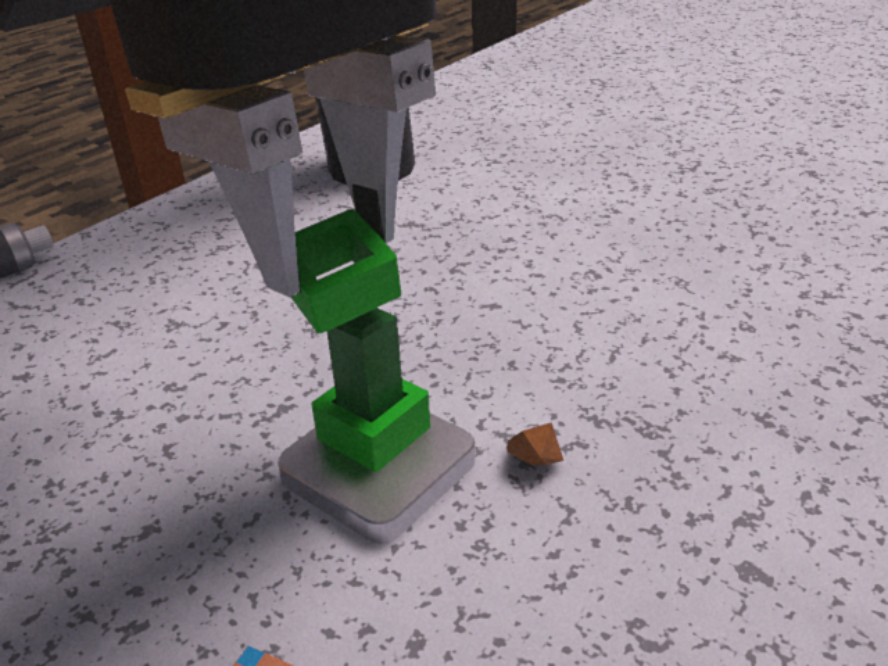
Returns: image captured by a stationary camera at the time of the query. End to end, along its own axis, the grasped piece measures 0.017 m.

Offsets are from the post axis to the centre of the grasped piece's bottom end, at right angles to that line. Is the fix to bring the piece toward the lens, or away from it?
Toward the lens, 2.2 mm.
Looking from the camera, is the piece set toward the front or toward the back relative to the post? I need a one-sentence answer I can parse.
It is set toward the back.
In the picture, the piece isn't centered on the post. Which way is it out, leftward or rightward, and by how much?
Leftward, 5.8 mm
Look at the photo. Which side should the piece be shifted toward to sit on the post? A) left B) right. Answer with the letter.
B
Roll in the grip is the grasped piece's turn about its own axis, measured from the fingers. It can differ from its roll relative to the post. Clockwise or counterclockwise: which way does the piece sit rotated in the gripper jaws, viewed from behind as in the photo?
Clockwise
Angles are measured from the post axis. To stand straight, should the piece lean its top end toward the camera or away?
away
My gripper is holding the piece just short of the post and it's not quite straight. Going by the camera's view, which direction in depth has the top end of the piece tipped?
Toward the camera
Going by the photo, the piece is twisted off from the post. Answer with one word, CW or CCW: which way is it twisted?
CW
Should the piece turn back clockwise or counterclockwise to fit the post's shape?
counterclockwise
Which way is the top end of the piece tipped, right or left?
It's tipped left.
